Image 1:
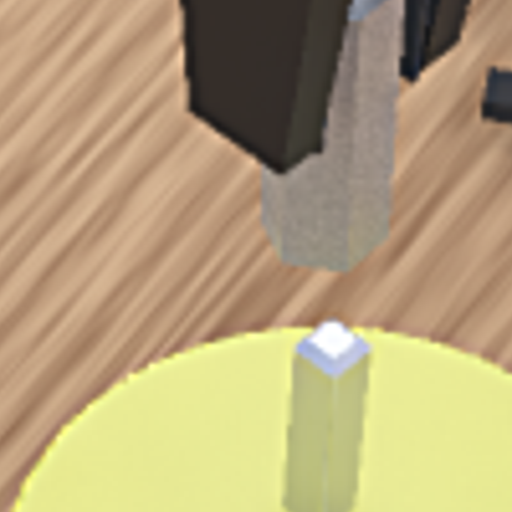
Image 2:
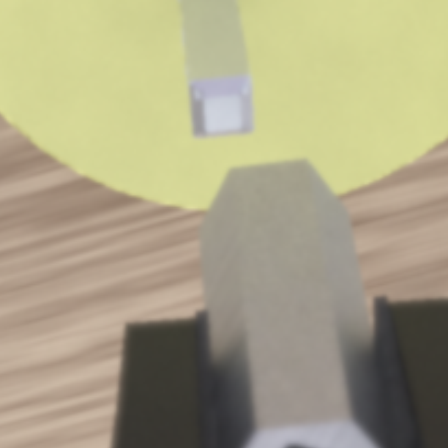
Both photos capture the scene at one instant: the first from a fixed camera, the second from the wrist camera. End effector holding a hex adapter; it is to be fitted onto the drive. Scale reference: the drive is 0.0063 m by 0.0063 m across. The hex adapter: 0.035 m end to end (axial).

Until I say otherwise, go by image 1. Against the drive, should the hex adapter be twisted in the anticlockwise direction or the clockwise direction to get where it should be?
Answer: anticlockwise

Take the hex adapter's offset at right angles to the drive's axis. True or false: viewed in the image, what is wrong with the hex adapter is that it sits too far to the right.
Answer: False

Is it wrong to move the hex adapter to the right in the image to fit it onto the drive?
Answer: No

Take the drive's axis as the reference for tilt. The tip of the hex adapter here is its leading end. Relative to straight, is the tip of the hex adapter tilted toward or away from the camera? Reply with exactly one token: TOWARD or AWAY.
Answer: TOWARD

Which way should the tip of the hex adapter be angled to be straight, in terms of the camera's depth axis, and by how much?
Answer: Away from the camera, 2.4°

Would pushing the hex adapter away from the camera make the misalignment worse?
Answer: No

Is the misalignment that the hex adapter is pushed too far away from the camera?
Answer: No
